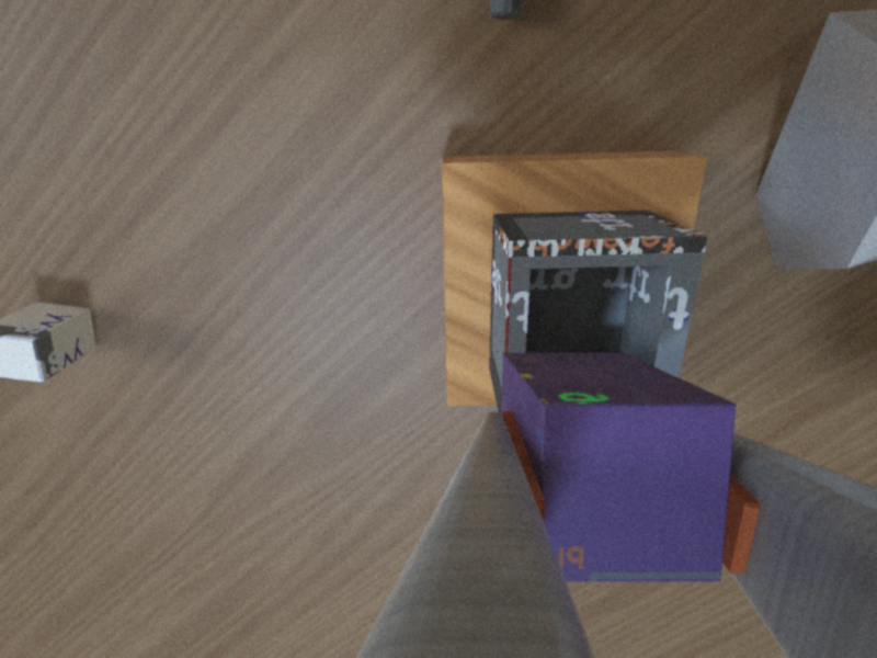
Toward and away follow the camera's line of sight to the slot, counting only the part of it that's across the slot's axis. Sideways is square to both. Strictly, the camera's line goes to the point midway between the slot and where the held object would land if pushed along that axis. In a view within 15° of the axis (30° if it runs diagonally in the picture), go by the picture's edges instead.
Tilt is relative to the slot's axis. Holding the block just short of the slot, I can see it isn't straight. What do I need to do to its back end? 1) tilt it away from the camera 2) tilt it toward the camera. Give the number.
1
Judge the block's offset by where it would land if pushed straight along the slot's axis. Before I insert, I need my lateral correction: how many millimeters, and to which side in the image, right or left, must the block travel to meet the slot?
15.7 mm, right
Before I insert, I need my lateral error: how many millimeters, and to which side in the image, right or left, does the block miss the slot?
15.7 mm, left
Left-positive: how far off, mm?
15.7 mm
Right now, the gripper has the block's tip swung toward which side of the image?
Left
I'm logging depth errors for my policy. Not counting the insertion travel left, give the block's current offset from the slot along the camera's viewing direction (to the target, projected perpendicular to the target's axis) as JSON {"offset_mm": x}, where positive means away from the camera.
{"offset_mm": 7.4}
